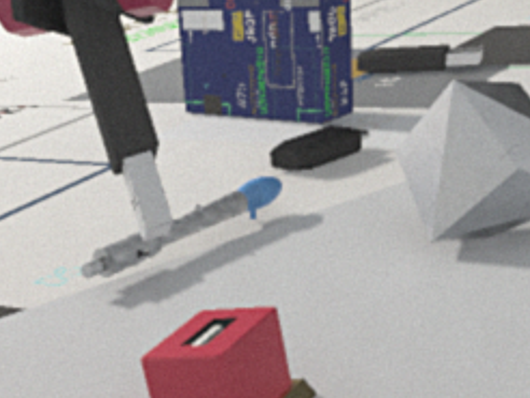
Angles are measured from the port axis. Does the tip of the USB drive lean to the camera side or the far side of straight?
It leans to the camera side, by 20°.

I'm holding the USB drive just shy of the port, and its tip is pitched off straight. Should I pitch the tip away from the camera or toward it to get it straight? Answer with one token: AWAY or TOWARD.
AWAY

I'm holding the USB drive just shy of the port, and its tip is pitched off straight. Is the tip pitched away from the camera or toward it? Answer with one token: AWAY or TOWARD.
TOWARD

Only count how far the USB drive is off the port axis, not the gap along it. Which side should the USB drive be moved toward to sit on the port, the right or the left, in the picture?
right

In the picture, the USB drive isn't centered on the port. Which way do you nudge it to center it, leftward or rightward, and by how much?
Rightward, 5 mm

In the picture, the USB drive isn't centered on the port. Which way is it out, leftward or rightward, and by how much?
Leftward, 5 mm

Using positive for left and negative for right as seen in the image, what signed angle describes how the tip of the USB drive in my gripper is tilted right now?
-5°

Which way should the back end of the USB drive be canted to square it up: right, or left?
It should be canted right.
